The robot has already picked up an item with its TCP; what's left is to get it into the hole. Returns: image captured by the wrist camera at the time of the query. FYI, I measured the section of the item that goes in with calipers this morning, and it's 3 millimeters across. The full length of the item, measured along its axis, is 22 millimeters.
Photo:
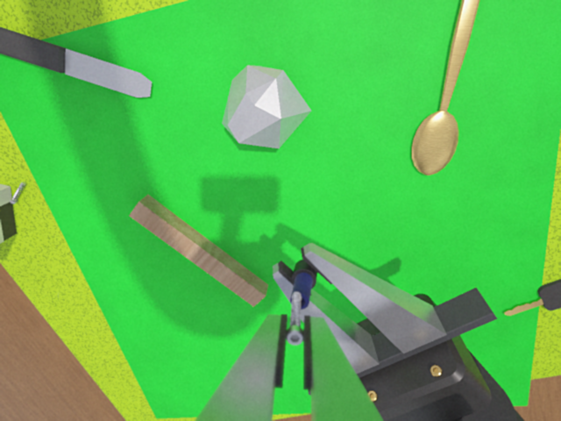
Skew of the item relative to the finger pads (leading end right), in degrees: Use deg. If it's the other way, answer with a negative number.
0
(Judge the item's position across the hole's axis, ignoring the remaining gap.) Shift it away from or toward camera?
Away
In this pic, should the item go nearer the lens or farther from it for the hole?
Farther
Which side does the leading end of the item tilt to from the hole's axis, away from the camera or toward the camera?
Away
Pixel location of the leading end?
x=296, y=295
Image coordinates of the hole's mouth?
x=299, y=302
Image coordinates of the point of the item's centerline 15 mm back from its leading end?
x=295, y=322
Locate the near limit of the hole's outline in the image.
x=300, y=297
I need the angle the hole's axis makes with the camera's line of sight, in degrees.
36
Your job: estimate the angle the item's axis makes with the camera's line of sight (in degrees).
30
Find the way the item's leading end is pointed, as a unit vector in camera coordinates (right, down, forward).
[0.06, -0.27, 0.96]
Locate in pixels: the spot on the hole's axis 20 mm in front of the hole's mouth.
x=291, y=340
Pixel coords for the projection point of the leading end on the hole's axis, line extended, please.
x=296, y=317
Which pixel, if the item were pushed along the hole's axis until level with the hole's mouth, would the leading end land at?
x=299, y=281
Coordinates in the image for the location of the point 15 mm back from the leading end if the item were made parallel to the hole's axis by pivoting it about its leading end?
x=289, y=325
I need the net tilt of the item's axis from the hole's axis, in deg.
7
